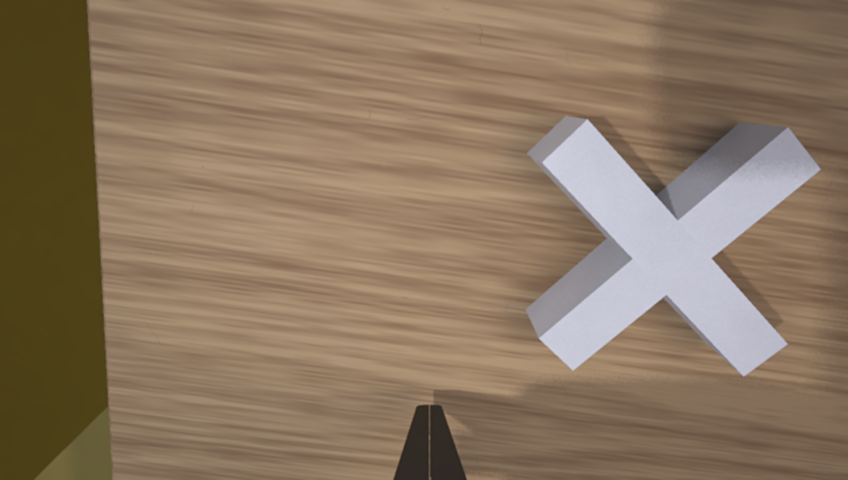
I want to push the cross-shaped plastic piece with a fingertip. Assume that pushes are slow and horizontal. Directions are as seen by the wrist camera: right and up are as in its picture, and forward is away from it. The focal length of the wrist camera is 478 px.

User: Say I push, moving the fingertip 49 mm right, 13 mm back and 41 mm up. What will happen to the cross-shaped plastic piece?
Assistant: It slides along with almost no turn.

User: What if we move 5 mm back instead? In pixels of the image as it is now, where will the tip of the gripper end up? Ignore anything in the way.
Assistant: [429, 415]

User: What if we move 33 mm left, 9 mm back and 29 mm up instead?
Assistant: [337, 338]

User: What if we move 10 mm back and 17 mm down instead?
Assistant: [429, 468]
